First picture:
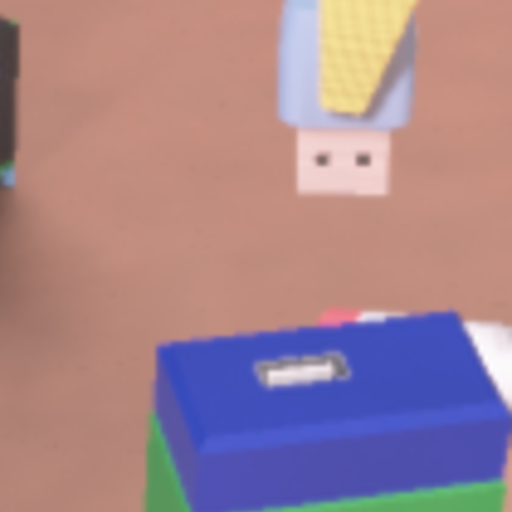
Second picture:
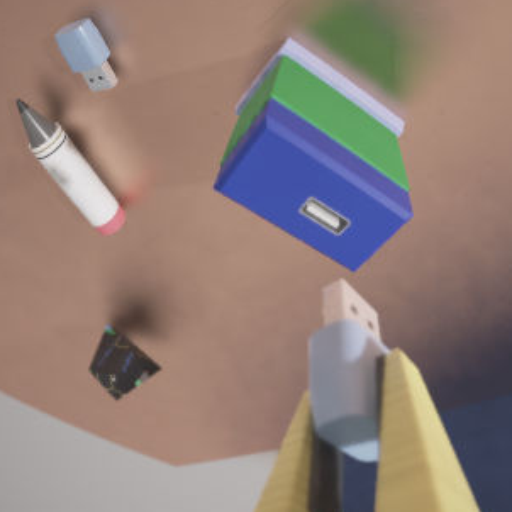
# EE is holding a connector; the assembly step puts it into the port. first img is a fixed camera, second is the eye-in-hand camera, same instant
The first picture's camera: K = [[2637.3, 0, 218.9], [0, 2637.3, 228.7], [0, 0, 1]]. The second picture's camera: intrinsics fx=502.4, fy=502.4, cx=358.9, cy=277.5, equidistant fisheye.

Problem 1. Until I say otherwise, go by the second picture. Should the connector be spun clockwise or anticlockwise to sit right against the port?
anticlockwise
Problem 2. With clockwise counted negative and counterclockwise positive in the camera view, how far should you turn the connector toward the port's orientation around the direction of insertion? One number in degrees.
+16.2°
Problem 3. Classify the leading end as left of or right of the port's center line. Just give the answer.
Right
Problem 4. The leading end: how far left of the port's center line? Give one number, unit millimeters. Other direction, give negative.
-5.3
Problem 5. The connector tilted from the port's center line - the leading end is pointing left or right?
Left
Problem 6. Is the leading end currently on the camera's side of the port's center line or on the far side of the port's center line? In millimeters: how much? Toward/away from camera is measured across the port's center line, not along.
6.8 mm to the camera's side
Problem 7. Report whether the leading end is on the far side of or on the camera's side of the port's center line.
Camera's side
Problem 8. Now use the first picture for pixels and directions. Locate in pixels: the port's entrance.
[302, 370]
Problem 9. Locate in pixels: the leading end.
[341, 185]
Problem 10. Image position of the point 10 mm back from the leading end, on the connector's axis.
[344, 122]
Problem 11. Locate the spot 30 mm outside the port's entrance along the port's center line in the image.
[318, 199]
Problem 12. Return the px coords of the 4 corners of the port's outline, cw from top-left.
[257, 364], [338, 355], [347, 375], [265, 385]
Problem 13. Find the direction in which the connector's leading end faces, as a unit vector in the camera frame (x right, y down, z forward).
[-0.01, 0.81, 0.59]
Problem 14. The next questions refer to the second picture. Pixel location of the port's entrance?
[325, 216]
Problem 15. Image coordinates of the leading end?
[350, 300]
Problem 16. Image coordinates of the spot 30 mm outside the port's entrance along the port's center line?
[323, 296]
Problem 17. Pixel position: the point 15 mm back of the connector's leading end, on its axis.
[355, 363]
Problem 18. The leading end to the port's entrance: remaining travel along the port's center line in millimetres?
38.3 mm
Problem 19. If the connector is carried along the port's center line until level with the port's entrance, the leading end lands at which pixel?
[345, 193]
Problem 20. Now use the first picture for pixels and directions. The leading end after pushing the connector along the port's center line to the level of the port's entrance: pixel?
[319, 407]
